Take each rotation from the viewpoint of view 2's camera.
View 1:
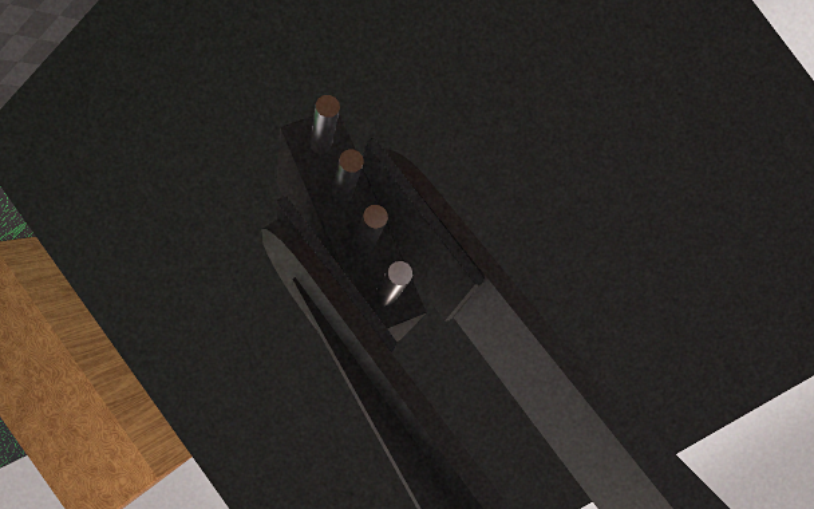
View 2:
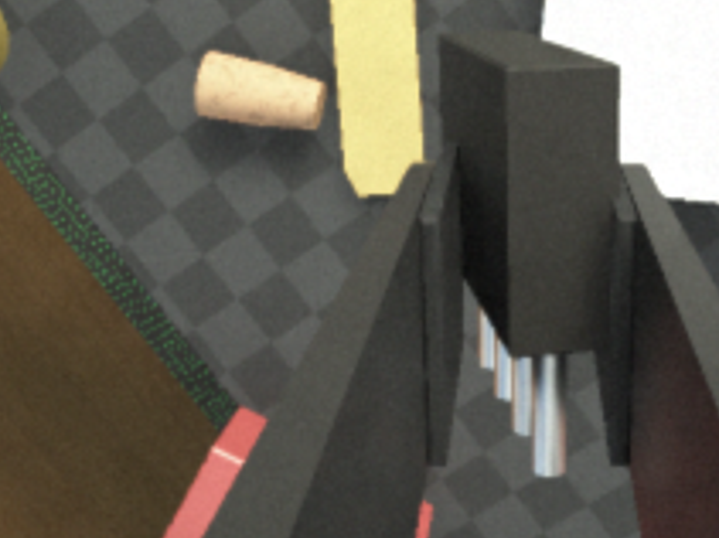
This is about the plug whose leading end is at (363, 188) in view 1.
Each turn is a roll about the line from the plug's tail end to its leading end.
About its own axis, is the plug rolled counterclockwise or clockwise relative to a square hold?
Counterclockwise
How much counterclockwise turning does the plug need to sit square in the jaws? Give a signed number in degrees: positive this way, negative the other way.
-14
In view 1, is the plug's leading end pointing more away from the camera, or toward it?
Toward
